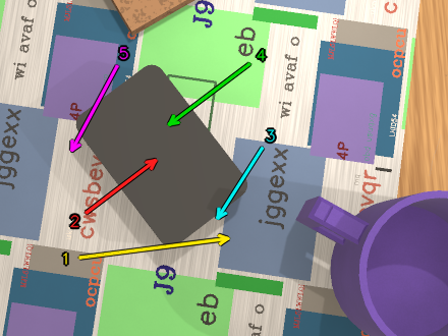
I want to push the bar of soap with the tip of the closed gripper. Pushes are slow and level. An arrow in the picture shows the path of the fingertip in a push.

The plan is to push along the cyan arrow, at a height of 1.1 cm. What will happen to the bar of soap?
It slides, and turns clockwise by about 30° (seen from above).
